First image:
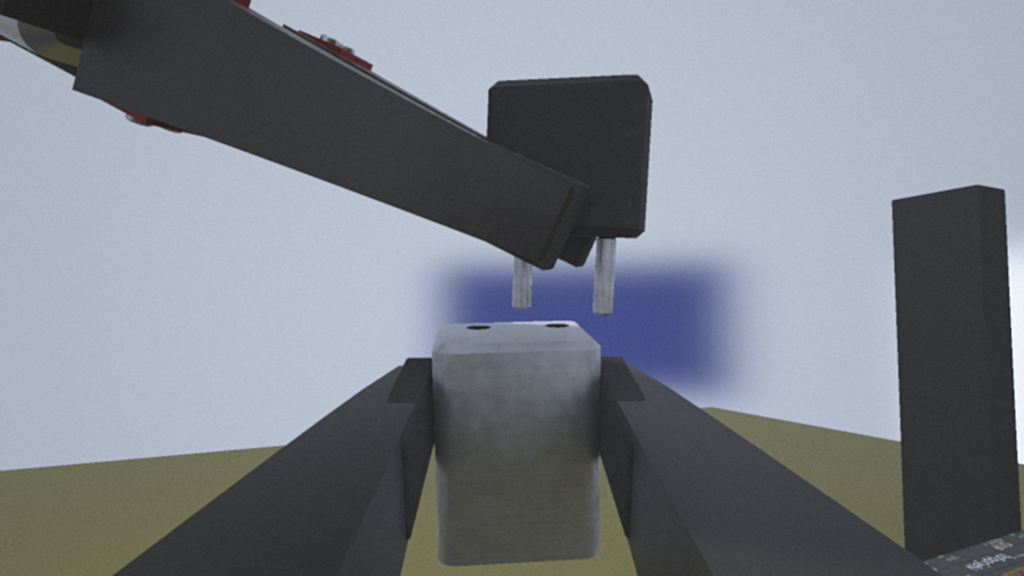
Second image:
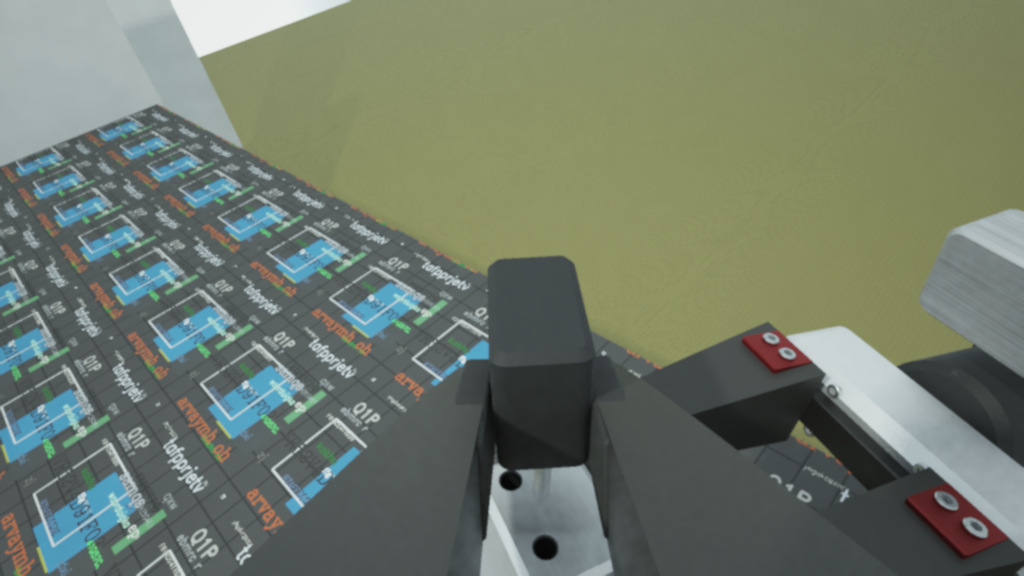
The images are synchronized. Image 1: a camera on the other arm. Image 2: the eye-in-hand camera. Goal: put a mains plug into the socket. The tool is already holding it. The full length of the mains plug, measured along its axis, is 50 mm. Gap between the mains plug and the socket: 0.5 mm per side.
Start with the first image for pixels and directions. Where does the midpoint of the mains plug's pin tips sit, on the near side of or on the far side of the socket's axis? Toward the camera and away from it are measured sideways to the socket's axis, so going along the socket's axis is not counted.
near side

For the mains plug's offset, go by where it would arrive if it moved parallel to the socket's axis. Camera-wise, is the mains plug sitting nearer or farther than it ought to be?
nearer

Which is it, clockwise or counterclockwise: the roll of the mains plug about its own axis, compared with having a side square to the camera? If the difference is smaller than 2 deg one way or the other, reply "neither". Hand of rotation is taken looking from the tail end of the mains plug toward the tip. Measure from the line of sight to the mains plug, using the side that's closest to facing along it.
clockwise

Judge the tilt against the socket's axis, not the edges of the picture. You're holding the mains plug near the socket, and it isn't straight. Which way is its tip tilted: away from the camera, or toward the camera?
toward

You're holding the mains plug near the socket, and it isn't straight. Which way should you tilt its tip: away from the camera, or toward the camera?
away
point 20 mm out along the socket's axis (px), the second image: (529, 461)
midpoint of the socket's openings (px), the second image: (527, 512)
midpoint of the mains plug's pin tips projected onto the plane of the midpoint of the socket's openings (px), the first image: (561, 331)
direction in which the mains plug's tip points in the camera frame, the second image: [0.04, 0.81, 0.58]
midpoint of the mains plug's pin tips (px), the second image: (538, 459)

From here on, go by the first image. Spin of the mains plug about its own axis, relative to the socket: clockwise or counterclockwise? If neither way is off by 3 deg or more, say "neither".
clockwise

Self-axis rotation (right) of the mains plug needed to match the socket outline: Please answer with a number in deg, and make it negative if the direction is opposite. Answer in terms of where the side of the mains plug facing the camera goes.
22
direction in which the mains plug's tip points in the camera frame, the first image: [-0.04, 1.00, 0.08]
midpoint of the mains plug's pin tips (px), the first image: (561, 311)
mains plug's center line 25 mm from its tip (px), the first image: (566, 201)
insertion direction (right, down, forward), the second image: [-0.01, 0.79, 0.61]
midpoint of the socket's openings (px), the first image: (518, 326)

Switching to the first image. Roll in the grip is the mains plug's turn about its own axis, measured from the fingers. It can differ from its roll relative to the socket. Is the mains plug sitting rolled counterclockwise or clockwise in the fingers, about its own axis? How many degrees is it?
3 deg counterclockwise
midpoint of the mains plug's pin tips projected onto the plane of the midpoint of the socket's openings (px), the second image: (538, 470)
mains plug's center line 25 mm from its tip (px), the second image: (537, 388)

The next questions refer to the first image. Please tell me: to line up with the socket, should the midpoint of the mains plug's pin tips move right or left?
left

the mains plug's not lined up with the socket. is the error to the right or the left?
to the right
